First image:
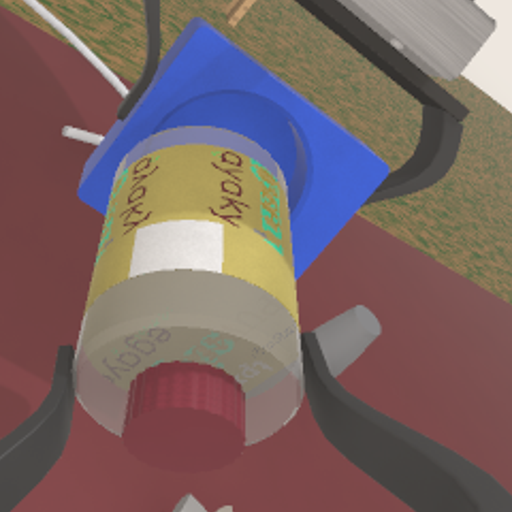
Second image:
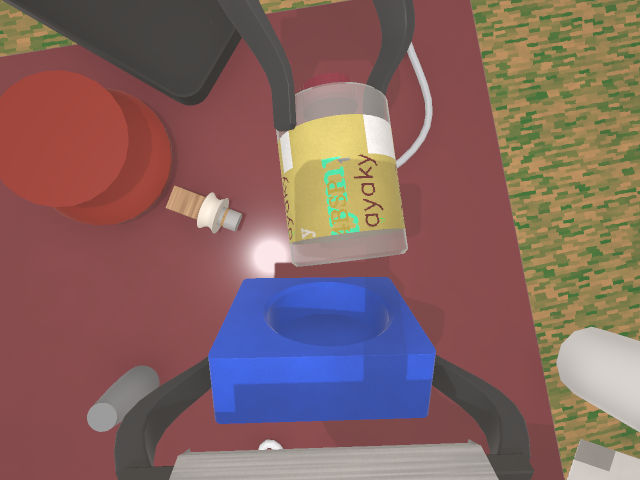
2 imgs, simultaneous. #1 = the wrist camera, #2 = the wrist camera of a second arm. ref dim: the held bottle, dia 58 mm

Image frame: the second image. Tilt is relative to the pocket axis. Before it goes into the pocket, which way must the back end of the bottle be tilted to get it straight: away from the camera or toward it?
The back end must be tilted 19° toward the camera.

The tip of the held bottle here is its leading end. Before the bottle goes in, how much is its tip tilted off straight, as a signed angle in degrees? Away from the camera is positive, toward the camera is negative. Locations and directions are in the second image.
-19°

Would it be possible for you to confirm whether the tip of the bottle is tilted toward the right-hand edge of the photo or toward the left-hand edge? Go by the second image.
It is tilted toward the right-hand edge.

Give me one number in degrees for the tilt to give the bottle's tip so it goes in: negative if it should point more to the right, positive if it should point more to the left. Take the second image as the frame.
+9°

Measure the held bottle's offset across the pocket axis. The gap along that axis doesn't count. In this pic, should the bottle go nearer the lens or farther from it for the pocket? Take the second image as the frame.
Nearer

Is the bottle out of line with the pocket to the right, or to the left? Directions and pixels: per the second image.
right

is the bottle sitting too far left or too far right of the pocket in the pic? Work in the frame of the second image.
too far right

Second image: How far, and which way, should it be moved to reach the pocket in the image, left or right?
10 mm left
